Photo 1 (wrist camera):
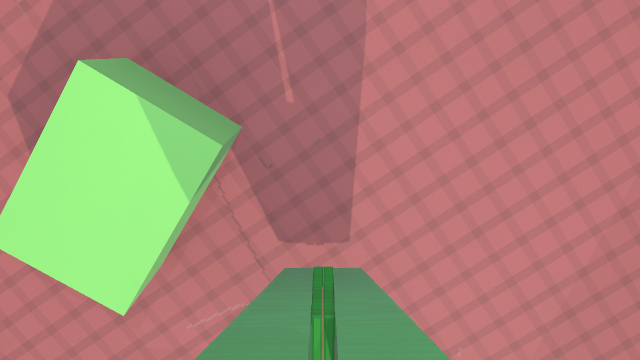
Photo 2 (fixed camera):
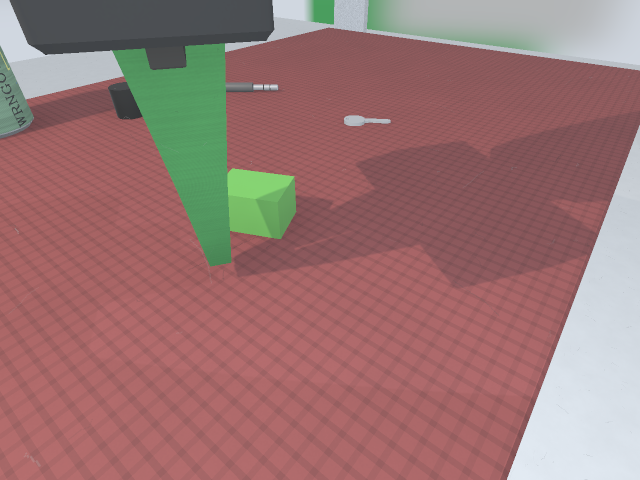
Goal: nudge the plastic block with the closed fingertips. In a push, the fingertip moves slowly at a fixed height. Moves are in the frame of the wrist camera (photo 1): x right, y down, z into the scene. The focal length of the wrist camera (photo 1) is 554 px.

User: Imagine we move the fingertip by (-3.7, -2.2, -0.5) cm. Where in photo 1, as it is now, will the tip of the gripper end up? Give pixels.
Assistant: (159, 193)

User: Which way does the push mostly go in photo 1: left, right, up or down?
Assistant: left

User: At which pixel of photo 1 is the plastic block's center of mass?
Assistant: (125, 179)

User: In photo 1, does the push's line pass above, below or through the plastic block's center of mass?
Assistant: Through it

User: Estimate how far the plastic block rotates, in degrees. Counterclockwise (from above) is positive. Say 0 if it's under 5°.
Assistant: 0

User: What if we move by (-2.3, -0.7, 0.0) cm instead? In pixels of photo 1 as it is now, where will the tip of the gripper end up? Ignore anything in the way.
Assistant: (224, 257)
